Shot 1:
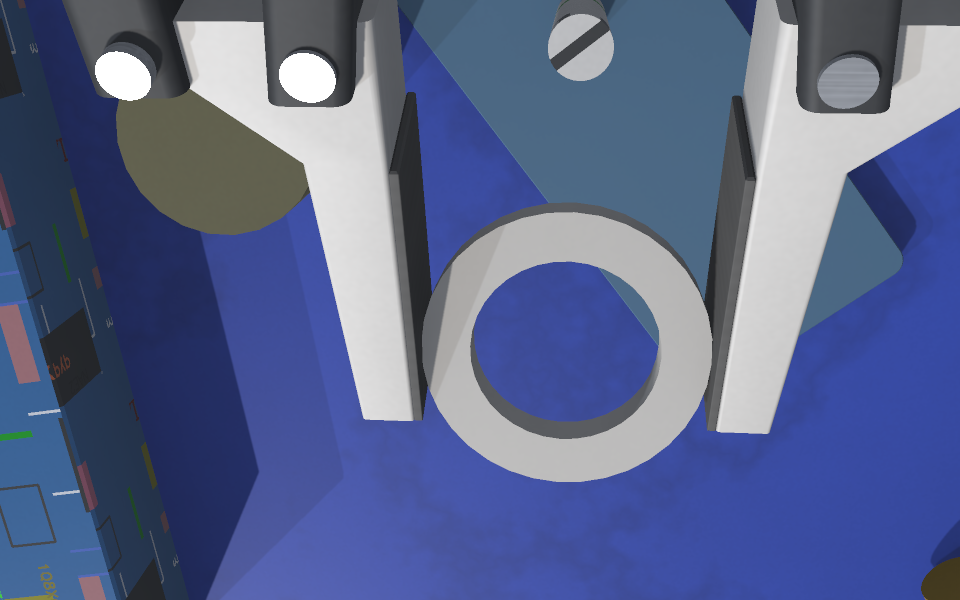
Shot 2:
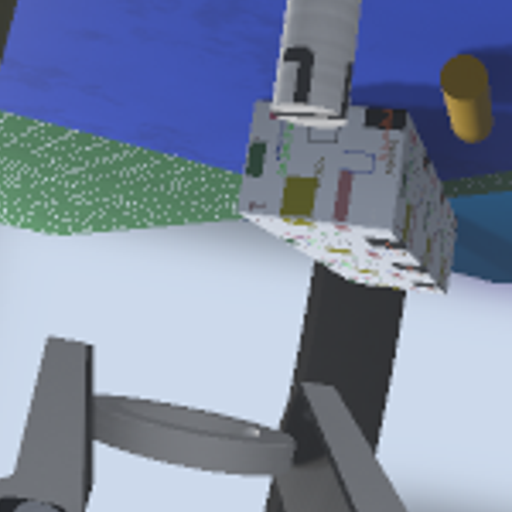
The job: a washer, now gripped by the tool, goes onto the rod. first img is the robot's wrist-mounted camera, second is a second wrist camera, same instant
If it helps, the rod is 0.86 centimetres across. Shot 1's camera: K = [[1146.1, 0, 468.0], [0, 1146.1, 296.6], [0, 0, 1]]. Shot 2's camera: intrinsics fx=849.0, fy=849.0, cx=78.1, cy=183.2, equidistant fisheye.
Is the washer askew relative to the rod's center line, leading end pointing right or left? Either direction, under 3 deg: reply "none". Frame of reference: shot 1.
none
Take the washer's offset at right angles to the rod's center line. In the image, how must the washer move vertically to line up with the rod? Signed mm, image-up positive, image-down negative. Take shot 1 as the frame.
+26.8 mm
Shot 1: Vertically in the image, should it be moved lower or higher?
Higher
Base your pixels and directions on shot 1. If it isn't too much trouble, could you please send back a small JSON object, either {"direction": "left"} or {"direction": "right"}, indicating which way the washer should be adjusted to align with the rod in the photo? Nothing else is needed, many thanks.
{"direction": "right"}
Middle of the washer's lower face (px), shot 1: (565, 337)
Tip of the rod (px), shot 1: (580, 47)
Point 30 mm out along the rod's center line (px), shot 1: (581, 76)
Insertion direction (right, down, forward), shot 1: [0.09, -0.31, 0.95]
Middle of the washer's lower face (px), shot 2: (190, 418)
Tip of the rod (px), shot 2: (308, 116)
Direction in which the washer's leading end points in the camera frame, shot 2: [0.21, -0.97, 0.13]
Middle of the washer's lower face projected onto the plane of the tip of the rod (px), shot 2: (240, 154)
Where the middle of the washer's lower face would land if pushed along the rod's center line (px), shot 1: (569, 245)
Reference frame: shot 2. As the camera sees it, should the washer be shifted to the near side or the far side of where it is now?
the near side
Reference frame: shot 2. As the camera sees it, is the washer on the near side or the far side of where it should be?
the far side
